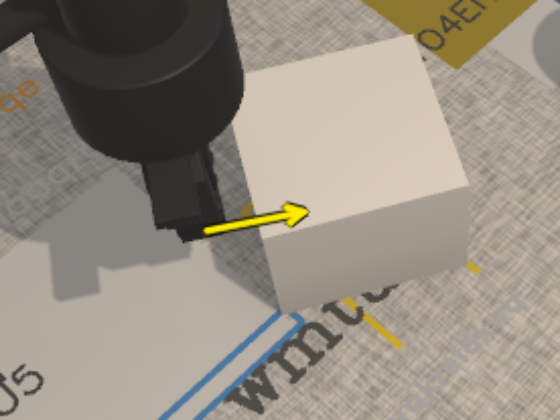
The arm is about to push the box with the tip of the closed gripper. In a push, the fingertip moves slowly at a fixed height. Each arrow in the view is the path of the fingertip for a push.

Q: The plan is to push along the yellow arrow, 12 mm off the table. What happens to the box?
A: It slides along with almost no turn.
